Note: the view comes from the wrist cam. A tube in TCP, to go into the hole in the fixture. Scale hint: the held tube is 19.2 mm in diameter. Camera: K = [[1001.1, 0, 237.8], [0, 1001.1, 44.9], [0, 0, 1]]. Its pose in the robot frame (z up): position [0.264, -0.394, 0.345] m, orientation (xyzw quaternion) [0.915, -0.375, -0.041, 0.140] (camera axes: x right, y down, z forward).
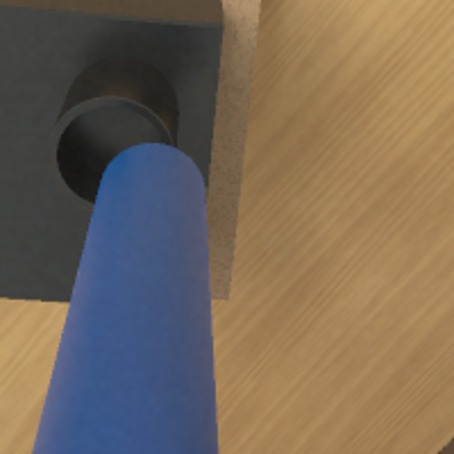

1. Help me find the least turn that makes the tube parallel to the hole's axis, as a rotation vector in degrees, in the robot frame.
[3, -4, 0]

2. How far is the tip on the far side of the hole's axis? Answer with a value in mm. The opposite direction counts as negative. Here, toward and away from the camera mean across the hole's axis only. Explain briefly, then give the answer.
Tip at (152, 193), hole at (111, 157)
Gap along the axis ≈ 19.1 mm
Pushed straight in, it lands at (157, 152)
Its miss has a component of 11.8 px to the near side
Scale that way ≈ 4.65 px/mm
Offset = 11.8 / 4.65 = 2.5 mm
Answer: -2.5

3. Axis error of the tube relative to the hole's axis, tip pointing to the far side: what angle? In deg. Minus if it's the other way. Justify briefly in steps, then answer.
If it were straight, the tube would be seen about 25° from end-on
It's seen about 20° from end-on
Its tail end leans 25 - 20 = 5° to the near side, so its tip points to the far side
Answer: 5

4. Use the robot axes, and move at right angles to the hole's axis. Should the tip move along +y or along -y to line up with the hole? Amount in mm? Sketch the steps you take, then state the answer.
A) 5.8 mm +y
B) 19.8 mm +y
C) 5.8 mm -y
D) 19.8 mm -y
Move right ≈ -8.8 mm, along [0.57, -0.82, 0.00]
Move to the far side ≈ 2.5 mm, along [-0.82, -0.57, 0.00]
y: -8.8 × -0.82 + 2.5 × -0.57 = 5.8 mm
Answer: A

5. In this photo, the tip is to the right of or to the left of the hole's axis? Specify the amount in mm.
Right, 8.8 mm

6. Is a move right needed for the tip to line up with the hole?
No

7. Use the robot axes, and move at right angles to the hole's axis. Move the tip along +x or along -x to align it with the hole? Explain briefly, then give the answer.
Move right ≈ -8.8 mm, along [0.57, -0.82, 0.00]
Move to the far side ≈ 2.5 mm, along [-0.82, -0.57, 0.00]
x: -8.8 × 0.57 + 2.5 × -0.82 = -7.1 mm
Answer: -x

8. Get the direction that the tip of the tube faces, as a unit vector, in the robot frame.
[-0.08, -0.05, -1.00]

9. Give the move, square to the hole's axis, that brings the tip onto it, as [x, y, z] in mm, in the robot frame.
[-7.1, 5.8, 0.0]

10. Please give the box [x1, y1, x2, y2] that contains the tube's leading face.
[99, 143, 205, 243]

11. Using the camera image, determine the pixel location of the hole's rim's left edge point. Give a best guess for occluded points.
(57, 148)

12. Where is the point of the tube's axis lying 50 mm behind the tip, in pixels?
(139, 324)

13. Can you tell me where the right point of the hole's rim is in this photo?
(165, 166)

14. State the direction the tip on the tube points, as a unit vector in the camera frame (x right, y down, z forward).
[-0.05, -0.20, 0.98]

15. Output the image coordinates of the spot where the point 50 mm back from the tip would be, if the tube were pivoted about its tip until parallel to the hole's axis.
(133, 355)
